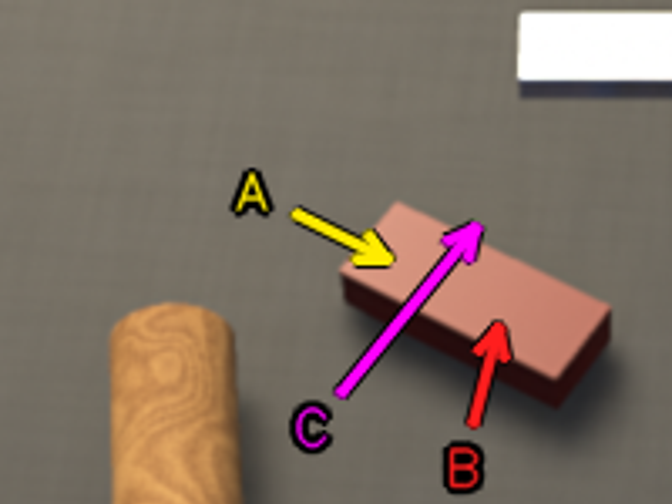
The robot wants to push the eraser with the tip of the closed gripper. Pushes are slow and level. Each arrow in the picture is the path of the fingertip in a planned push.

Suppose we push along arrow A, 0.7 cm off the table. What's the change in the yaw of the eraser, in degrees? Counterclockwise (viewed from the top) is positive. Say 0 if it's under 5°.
0
